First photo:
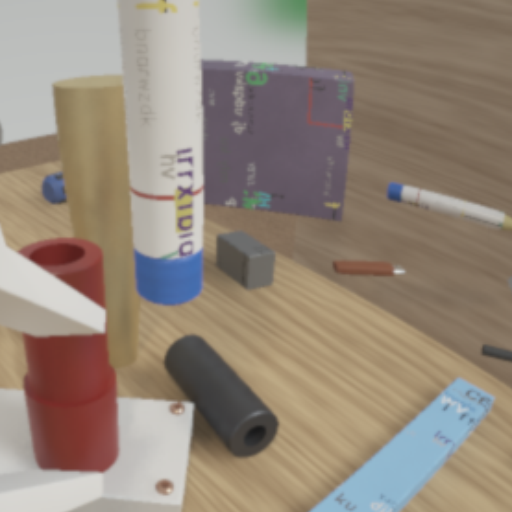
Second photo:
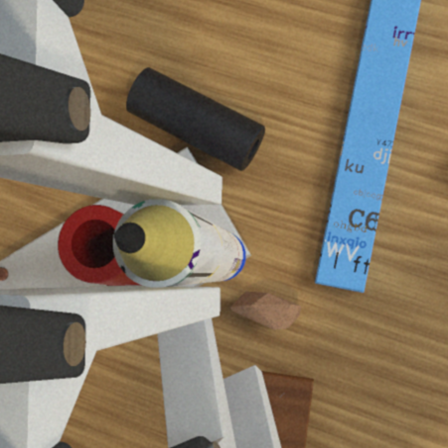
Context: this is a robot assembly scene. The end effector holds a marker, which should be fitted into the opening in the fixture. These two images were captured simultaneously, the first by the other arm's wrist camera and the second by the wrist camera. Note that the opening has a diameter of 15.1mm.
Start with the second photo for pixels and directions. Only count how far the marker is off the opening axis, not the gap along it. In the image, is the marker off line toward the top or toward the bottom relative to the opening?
Toward the bottom

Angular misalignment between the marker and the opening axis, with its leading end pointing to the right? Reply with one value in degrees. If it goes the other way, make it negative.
-1

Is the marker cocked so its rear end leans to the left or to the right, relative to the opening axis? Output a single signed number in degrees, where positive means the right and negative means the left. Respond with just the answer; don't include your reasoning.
1

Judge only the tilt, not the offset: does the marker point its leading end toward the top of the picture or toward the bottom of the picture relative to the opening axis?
Up

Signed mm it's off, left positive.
-39.0 mm

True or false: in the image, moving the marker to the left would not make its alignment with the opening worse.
True
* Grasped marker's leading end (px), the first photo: (169, 290)
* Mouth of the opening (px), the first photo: (57, 254)
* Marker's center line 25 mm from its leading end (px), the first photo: (166, 185)
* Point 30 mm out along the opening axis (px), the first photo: (46, 145)
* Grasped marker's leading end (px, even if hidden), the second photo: (221, 256)
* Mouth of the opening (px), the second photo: (95, 243)
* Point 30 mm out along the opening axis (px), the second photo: (60, 233)
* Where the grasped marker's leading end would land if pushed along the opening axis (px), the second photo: (222, 256)
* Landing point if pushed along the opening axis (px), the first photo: (168, 300)

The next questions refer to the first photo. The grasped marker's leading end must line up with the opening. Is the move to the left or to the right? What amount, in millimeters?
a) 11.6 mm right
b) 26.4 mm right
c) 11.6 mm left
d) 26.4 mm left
d

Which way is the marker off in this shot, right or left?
It's off to the right.
